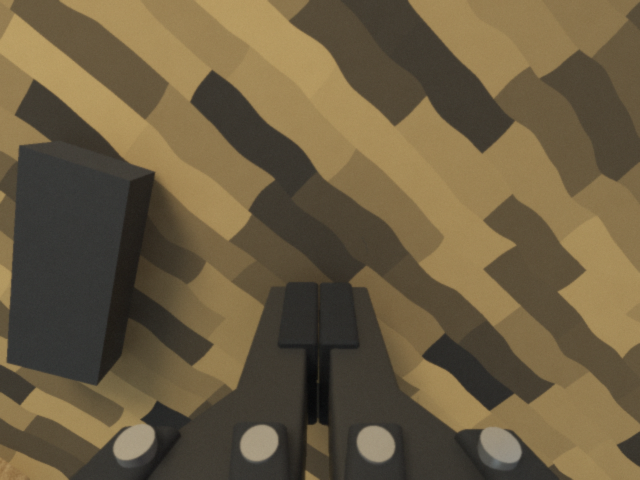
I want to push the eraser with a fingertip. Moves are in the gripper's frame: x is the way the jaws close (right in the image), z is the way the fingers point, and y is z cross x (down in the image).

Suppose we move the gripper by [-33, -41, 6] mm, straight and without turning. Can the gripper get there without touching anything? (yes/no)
no

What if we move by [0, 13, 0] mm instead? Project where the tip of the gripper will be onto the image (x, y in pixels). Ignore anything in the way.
[318, 362]
